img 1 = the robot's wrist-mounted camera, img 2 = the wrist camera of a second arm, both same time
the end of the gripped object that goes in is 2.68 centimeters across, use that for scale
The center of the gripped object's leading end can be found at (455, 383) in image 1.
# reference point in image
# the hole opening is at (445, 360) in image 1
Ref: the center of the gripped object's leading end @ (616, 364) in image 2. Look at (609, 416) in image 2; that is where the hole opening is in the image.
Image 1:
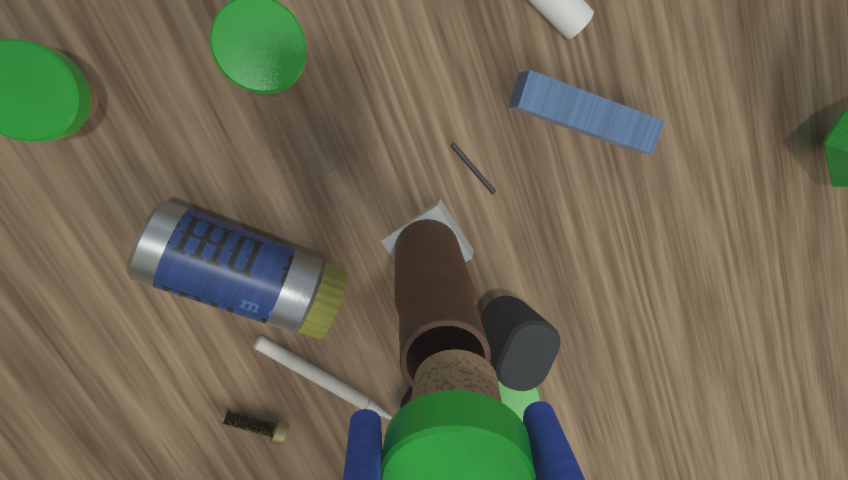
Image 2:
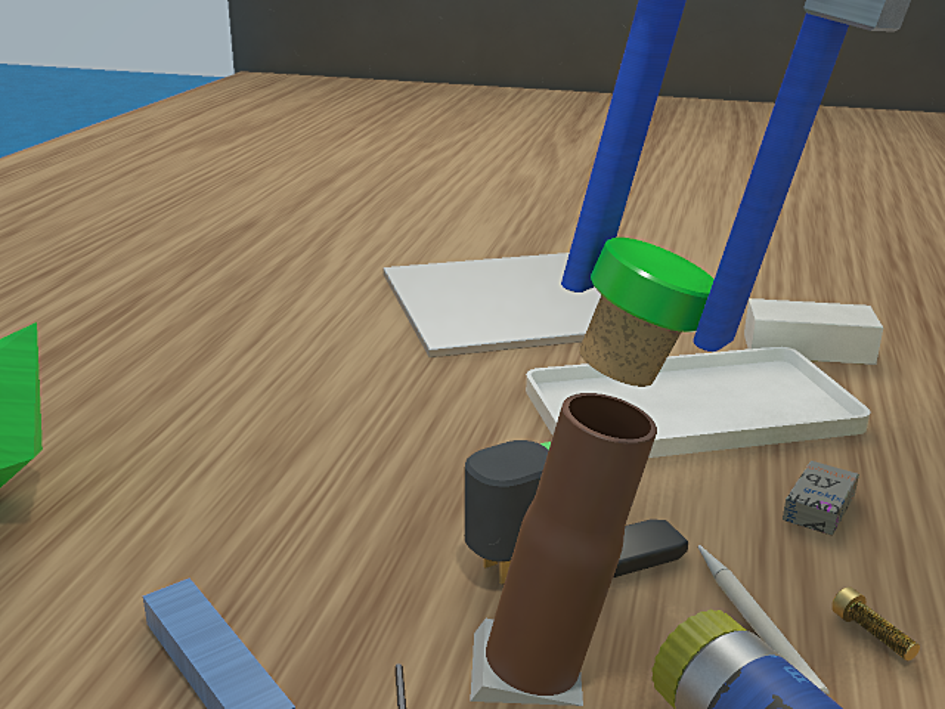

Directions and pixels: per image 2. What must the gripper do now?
Swing the gripped object's rear end 7.7° left and 2.6° to the near side, pivoting on its leading end. Shift the gripped object 3 mm right and 5 mm to the far side. Then guide it straight in.
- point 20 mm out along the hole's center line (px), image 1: (452, 398)
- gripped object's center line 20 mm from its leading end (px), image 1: (456, 435)
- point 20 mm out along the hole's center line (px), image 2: (627, 362)
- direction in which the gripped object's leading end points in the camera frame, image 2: [-0.35, 0.84, 0.41]
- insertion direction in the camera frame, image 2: [-0.21, 0.87, 0.44]
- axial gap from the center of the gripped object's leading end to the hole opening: 20 mm
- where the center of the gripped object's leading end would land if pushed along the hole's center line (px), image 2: (599, 420)
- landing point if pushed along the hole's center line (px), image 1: (448, 346)
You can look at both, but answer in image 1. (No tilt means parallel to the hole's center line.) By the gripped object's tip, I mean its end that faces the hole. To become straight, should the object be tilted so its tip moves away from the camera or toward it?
It should be tilted so its tip moves away from the camera.
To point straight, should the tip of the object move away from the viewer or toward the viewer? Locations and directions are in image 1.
away
